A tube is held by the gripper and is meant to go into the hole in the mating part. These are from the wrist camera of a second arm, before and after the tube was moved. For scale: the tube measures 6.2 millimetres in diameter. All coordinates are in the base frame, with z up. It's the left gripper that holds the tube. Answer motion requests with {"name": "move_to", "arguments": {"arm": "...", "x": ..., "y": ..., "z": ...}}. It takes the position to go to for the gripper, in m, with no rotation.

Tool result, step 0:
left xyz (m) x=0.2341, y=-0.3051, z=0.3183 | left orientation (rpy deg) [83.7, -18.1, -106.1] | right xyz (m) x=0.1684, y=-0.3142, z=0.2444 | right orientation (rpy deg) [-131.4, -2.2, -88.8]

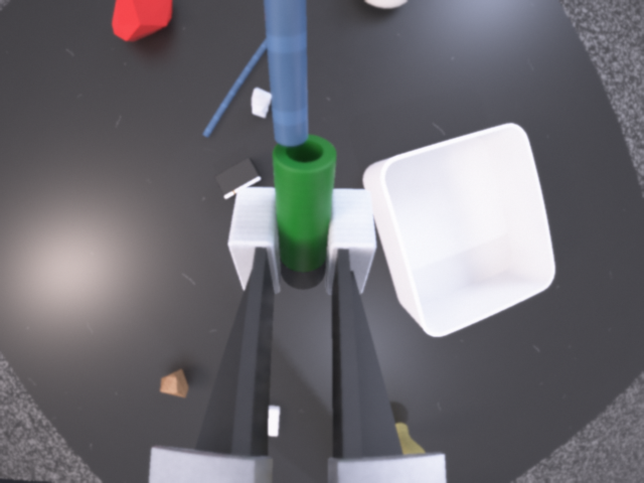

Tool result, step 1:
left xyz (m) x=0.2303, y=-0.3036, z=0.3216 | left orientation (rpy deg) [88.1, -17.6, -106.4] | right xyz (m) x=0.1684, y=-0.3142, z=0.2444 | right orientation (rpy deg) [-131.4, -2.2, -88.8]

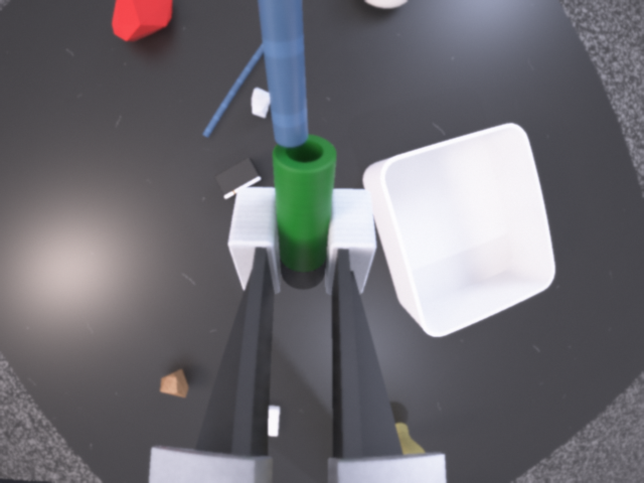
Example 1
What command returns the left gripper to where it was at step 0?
{"name": "move_to", "arguments": {"arm": "left", "x": 0.2341, "y": -0.3051, "z": 0.3183}}

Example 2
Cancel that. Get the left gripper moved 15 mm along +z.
{"name": "move_to", "arguments": {"arm": "left", "x": 0.2303, "y": -0.3036, "z": 0.3366}}
